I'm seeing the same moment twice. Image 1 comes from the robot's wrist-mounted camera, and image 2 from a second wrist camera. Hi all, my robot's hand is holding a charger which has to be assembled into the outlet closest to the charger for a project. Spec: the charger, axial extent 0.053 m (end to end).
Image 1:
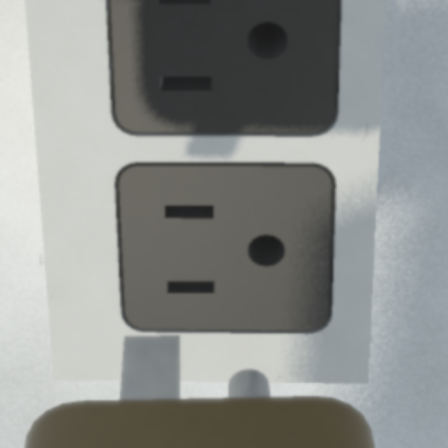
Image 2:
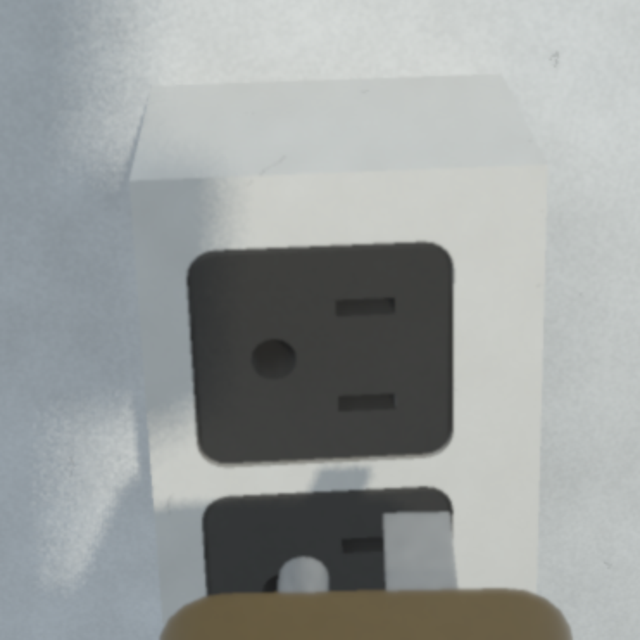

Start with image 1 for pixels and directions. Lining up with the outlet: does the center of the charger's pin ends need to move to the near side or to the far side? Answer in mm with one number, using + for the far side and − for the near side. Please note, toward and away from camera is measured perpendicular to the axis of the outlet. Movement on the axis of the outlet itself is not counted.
5

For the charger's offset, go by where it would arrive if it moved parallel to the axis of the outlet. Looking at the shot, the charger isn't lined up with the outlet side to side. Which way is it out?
Left

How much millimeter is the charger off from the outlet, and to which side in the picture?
3 mm to the left

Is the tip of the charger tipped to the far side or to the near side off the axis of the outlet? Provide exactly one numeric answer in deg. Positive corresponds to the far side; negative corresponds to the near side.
2

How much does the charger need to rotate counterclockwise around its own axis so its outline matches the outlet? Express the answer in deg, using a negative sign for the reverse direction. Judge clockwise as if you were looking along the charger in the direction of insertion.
0

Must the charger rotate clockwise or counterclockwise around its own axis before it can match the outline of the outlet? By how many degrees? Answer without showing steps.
0°

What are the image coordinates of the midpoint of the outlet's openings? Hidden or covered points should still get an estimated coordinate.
[225, 250]

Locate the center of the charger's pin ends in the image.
[197, 384]

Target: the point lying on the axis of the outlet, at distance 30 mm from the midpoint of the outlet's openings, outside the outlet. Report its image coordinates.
[221, 384]

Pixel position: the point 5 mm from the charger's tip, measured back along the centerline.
[198, 412]

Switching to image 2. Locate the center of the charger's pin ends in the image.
[364, 573]

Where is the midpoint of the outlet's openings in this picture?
[323, 357]

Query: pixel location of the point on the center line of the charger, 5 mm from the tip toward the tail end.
[364, 606]

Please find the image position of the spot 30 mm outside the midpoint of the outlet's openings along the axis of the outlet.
[334, 497]

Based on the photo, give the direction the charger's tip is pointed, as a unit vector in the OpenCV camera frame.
[-0.01, -0.37, 0.93]

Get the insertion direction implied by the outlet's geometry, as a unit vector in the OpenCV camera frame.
[-0.06, -0.34, 0.94]

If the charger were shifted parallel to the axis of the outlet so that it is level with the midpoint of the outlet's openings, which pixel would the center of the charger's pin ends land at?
[345, 391]

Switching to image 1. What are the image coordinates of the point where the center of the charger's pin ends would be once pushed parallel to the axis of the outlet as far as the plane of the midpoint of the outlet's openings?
[207, 221]
